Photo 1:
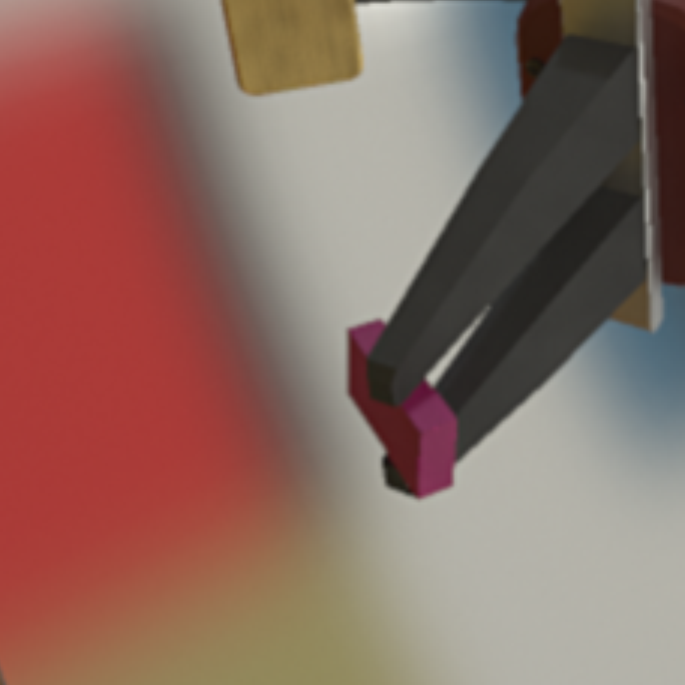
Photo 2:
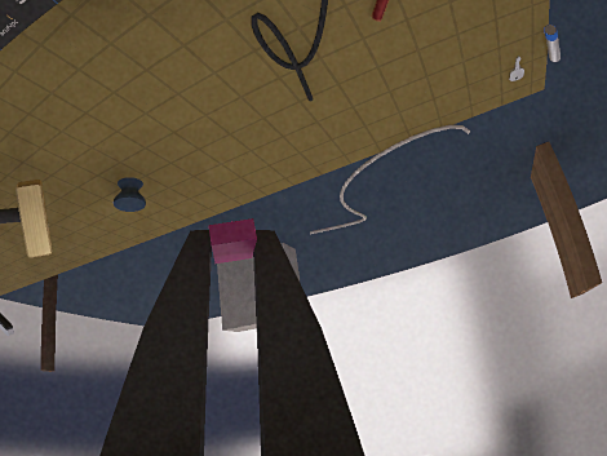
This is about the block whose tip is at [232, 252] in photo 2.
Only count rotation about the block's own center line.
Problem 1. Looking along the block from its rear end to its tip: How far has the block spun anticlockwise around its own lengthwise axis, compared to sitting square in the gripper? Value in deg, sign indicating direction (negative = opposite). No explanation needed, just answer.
9
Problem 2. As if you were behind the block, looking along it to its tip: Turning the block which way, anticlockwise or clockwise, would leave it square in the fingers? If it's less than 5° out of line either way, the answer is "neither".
Clockwise
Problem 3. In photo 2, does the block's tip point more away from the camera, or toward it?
Away
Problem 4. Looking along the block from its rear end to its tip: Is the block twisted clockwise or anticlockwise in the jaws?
Anticlockwise
